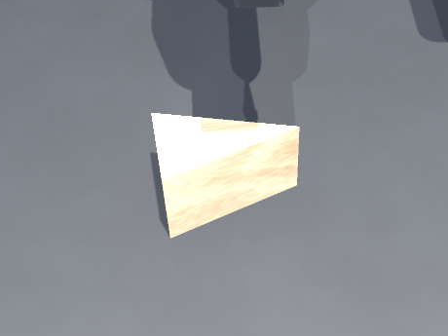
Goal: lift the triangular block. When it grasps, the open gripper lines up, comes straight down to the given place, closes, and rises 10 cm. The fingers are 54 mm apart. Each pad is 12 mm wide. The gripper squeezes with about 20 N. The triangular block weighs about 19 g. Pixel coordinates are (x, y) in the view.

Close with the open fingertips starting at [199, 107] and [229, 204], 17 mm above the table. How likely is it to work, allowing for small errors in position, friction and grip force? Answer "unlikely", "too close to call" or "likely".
likely
